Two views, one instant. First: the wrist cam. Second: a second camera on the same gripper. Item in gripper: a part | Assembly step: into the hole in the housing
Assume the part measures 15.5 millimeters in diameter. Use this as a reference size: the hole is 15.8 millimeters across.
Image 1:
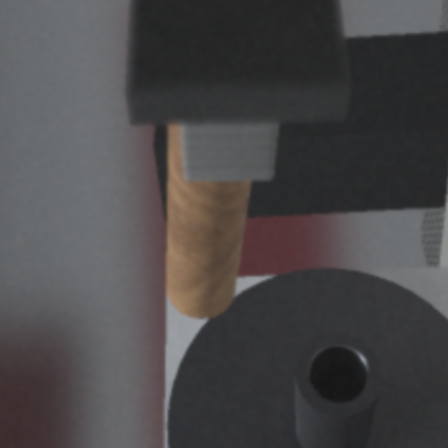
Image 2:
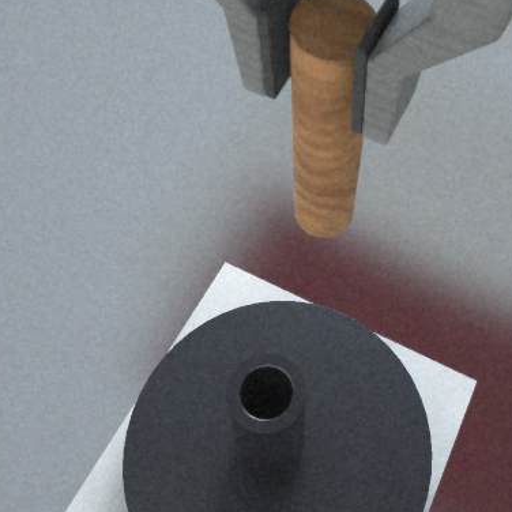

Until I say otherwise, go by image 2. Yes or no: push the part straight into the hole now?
No. Swing the part's back end 8 deg away from the viewer, pivoting on its tip. Move the part 16.7 mm to the left and 28.2 mm toward the viewer. Then push it straight in.

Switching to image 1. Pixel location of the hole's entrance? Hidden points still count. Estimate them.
(338,373)

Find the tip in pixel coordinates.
(201,287)

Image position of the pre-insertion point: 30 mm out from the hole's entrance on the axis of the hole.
(342,331)

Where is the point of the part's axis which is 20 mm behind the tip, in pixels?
(204,241)

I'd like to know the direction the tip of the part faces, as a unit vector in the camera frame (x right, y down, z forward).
[-0.07, 0.62, 0.79]

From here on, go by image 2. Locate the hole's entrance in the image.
(266,392)

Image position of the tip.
(324,210)

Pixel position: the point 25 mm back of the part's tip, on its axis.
(326,168)

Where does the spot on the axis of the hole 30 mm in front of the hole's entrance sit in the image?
(262,354)

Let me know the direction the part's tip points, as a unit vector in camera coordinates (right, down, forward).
[-0.03, 0.50, 0.87]

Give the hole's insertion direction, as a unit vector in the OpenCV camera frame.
[-0.04, 0.62, 0.79]

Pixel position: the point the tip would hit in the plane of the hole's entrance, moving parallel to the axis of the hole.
(319,302)

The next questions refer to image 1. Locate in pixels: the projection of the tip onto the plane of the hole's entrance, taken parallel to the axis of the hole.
(219,374)

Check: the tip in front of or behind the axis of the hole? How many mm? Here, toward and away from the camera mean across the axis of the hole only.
Behind, 1.2 mm

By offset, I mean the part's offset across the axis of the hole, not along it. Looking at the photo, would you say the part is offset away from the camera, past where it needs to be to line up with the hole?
Yes

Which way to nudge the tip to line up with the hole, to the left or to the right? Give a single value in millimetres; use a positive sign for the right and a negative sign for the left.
32.8

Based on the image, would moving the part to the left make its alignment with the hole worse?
Yes
